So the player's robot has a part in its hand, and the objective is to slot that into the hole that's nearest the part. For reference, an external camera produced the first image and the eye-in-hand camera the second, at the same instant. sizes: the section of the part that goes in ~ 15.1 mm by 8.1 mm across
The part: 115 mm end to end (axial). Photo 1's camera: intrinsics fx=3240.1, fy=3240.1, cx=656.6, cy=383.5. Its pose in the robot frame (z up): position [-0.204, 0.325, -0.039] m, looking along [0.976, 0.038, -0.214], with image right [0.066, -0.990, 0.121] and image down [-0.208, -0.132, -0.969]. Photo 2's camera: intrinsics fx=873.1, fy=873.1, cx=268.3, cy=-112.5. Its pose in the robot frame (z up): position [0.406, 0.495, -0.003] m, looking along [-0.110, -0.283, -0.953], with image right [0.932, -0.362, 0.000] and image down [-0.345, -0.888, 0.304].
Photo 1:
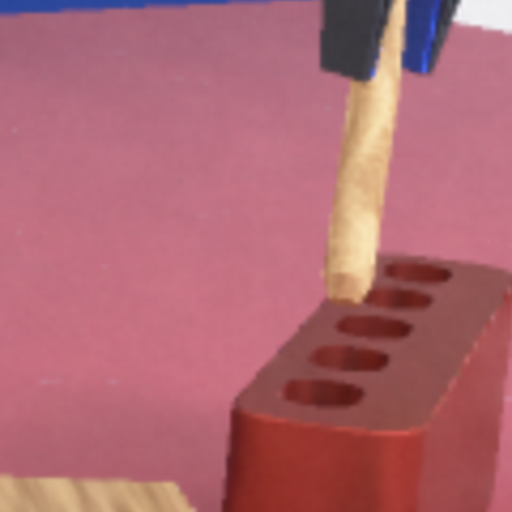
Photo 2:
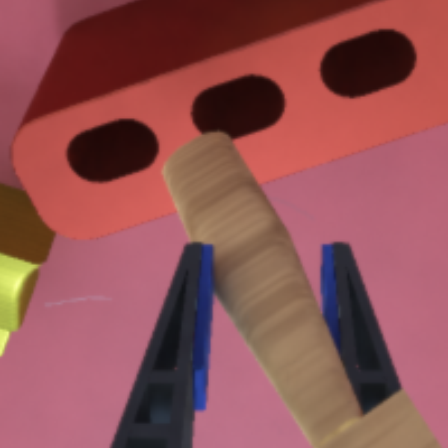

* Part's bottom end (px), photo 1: (343, 301)
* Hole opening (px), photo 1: (349, 358)
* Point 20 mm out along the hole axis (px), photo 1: (360, 249)
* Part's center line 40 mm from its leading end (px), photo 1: (375, 81)
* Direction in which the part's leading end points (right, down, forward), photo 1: [-0.13, 0.98, -0.13]
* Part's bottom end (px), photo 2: (193, 151)
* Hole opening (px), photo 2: (238, 108)
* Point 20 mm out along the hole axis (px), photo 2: (234, 164)
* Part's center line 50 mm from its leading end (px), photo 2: (271, 301)
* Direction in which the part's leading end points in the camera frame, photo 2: [-0.31, -0.17, 0.94]
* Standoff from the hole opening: 12.0 mm
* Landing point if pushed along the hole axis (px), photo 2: (198, 118)
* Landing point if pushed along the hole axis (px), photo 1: (337, 367)
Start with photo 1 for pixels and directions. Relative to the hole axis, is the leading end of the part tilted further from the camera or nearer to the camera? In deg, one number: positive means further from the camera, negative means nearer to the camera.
-19
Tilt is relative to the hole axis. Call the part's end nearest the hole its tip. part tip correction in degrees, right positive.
2
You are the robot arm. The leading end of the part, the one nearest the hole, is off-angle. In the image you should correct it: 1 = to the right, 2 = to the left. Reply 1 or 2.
1
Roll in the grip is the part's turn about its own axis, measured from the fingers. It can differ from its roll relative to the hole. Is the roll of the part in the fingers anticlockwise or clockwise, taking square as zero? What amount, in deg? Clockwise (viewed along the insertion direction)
Anticlockwise, 25°
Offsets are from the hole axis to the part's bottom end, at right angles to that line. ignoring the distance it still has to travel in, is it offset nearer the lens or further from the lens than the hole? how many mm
nearer the lens, 8.7 mm
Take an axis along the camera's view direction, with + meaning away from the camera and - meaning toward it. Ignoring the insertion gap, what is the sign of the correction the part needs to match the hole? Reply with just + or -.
+
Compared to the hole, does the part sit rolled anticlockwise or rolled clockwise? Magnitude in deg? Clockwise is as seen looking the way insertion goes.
Anticlockwise, 3°
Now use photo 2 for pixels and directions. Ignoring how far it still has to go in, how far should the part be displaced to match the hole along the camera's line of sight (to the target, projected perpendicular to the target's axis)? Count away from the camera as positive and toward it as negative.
-3.3 mm
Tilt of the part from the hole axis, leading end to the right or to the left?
Left
